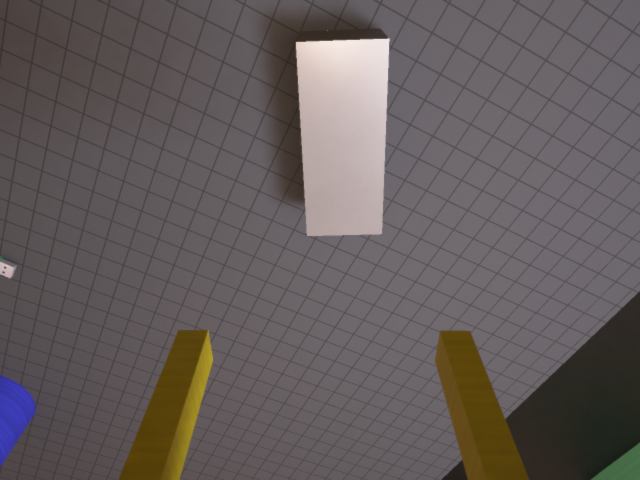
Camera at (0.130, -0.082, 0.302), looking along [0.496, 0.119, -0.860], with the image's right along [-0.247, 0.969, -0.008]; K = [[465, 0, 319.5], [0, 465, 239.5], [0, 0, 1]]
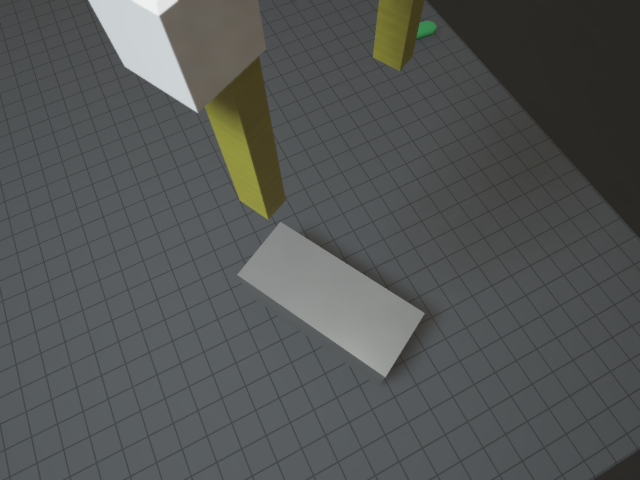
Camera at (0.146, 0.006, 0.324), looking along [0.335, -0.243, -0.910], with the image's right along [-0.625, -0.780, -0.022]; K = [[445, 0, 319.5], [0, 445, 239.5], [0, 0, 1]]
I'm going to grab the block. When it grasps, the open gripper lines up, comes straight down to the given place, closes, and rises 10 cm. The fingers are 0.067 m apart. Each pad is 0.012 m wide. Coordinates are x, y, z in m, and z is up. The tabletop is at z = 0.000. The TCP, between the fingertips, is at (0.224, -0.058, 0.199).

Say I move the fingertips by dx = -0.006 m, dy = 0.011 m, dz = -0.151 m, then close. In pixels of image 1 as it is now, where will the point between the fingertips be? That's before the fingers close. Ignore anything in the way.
(344, 153)

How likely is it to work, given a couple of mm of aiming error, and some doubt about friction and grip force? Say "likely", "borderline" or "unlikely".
unlikely

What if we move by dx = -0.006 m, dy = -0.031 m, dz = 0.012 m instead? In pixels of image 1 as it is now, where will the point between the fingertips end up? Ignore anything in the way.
(212, 335)

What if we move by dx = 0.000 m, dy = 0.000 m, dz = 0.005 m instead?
(323, 355)

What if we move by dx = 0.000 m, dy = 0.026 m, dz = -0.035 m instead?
(392, 290)

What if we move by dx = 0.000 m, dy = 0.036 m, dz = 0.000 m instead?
(438, 366)
